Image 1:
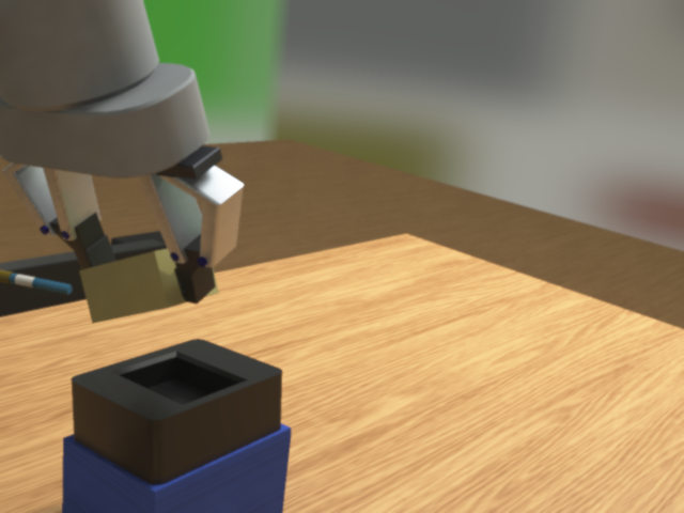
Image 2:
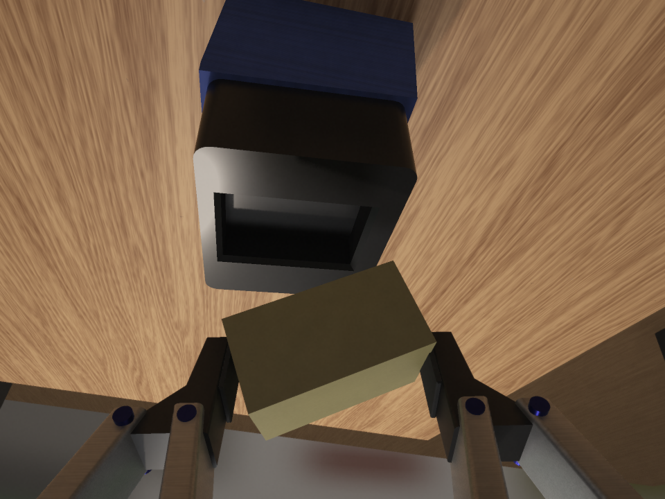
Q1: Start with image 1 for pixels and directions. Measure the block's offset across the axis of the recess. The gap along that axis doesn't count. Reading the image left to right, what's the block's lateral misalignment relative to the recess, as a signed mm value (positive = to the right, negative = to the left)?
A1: -11 mm
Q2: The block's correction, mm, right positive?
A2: 11 mm
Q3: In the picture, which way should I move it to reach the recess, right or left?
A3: right
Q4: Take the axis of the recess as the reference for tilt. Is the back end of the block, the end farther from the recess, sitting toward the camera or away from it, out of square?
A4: Away from it
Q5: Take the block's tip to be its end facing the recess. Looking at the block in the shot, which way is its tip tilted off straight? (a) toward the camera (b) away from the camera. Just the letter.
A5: a
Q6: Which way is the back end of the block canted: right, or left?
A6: It's canted left.
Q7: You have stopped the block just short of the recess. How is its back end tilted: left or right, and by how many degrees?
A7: Left, 13°
